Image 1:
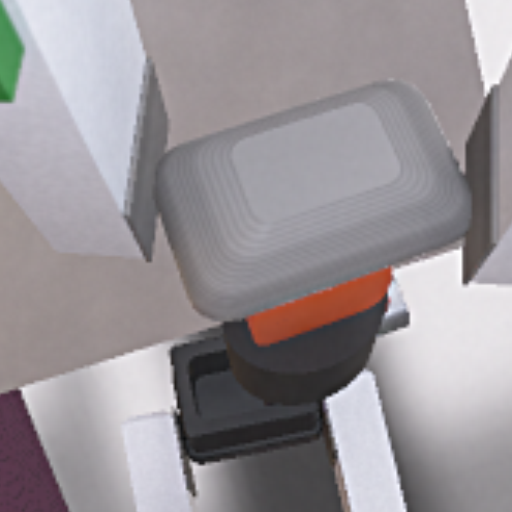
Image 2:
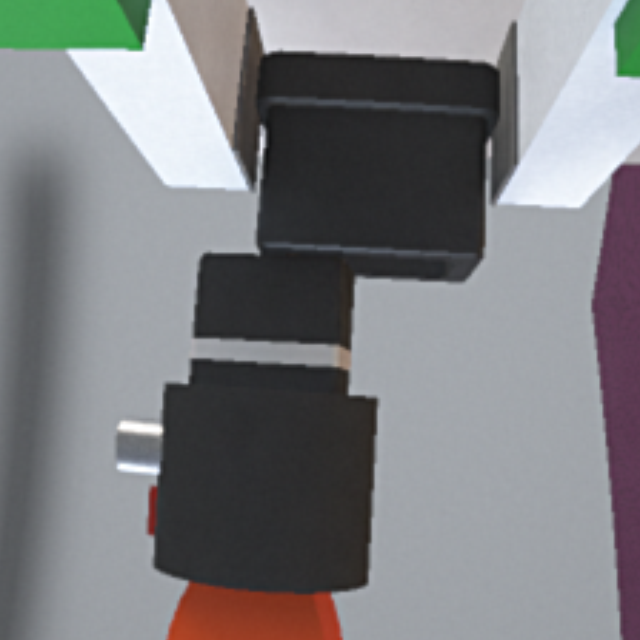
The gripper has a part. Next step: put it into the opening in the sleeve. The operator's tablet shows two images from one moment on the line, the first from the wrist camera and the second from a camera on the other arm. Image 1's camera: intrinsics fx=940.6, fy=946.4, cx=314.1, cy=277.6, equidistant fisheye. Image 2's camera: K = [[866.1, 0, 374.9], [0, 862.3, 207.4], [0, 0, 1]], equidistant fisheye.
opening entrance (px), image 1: (243, 378)
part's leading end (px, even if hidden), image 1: (300, 368)
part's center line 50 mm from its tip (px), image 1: (306, 281)
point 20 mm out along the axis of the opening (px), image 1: (239, 351)
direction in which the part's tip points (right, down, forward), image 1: [-0.03, 0.34, 0.94]
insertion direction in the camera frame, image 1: [-0.03, 0.34, 0.94]
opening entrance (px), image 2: (369, 266)
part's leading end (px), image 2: (279, 262)
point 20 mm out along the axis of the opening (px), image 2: (360, 427)
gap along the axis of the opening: 0 mm
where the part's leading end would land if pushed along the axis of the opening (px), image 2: (279, 260)
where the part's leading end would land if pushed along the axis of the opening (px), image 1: (300, 368)
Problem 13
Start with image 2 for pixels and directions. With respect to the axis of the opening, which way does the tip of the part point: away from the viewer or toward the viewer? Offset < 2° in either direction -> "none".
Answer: none
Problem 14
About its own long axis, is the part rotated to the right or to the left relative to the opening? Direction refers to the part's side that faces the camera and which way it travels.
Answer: left
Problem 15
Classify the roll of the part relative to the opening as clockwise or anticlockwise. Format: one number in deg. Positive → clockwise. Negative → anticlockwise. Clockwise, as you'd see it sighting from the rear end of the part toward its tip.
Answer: -8.3
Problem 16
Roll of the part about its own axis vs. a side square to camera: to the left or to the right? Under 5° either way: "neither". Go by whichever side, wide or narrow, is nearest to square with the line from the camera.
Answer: left
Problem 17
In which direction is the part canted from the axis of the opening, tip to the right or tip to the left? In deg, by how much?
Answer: 0.0°
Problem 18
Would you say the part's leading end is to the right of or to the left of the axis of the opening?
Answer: left
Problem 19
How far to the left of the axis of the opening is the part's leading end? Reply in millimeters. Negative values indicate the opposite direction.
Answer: 11
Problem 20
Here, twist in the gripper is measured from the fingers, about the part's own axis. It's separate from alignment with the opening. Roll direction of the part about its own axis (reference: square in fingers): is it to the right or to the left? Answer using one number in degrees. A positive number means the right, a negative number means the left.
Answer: -24.8
